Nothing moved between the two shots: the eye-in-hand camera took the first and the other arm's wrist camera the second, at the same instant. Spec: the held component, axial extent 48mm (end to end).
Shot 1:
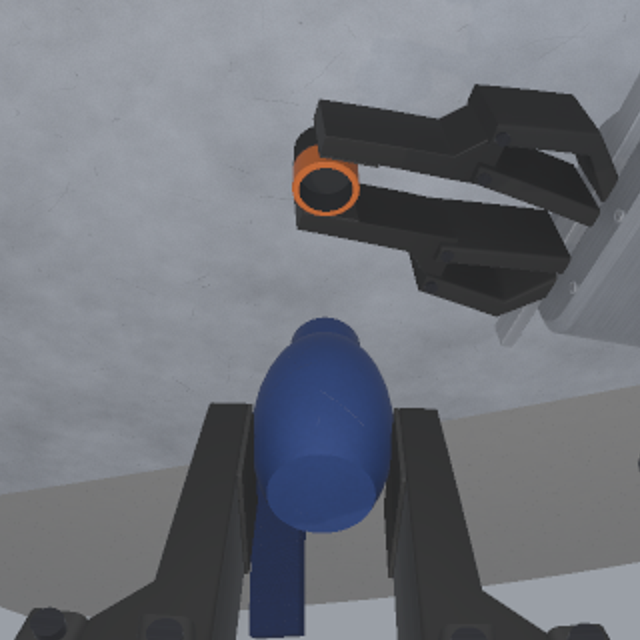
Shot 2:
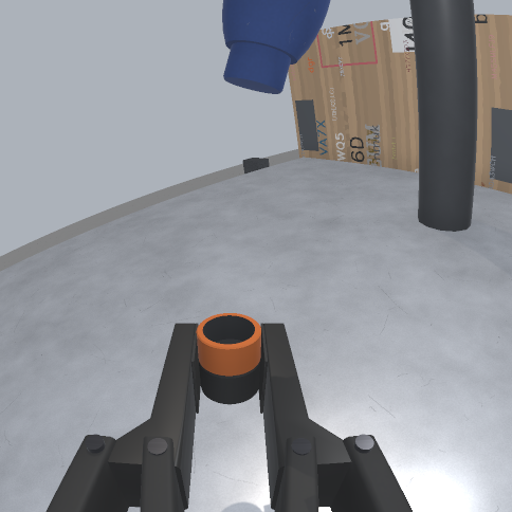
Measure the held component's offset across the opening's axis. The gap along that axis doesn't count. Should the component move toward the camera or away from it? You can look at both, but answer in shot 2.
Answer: toward
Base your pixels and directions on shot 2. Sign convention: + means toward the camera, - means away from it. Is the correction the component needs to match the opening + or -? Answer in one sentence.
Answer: The correction is +.
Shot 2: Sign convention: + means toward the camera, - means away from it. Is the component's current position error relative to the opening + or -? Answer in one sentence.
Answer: The error is -.
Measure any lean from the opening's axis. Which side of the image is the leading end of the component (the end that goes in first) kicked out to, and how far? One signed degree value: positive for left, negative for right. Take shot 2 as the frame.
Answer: 15°
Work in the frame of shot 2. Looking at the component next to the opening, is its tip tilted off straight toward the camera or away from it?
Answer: Its tip is tilted off toward the camera.
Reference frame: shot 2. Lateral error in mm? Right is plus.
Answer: 7 mm
